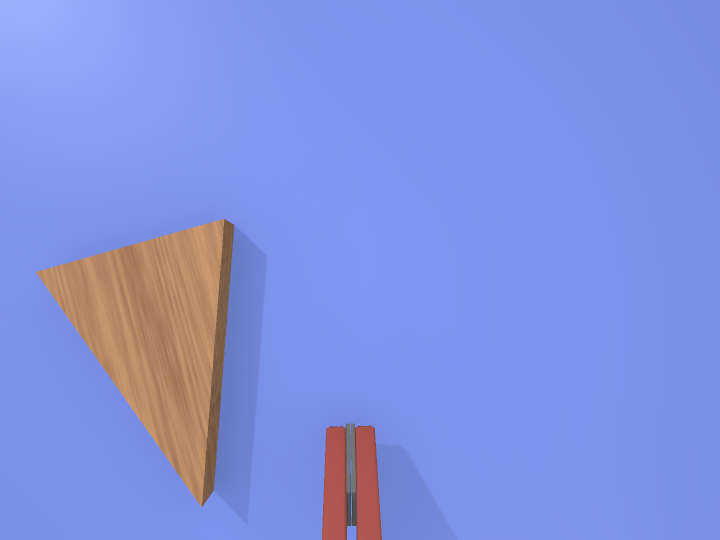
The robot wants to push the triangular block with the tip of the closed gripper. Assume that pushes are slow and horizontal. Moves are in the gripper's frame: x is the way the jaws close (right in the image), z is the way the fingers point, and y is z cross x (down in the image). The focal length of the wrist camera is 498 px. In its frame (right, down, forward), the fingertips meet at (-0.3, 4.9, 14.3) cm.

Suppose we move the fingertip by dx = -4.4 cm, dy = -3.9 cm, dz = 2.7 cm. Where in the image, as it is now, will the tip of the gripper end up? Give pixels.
(197, 276)

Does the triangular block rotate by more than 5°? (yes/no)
yes
